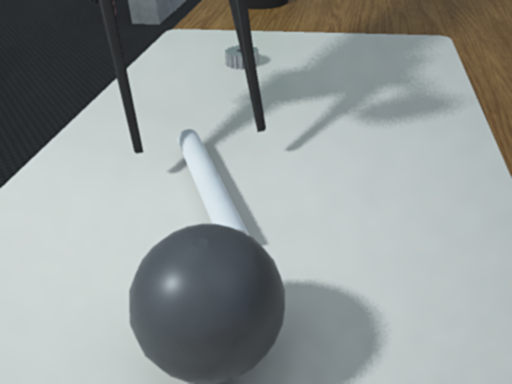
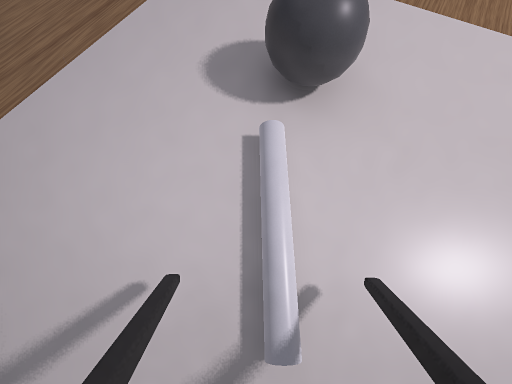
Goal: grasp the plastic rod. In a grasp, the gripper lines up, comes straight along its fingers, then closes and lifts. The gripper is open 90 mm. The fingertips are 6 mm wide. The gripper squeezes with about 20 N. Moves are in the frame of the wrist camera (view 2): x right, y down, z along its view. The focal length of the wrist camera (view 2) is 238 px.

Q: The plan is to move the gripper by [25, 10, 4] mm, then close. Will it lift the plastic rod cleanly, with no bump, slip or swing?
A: No

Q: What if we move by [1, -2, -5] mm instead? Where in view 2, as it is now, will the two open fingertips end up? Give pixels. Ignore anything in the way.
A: [179, 278] and [371, 281]
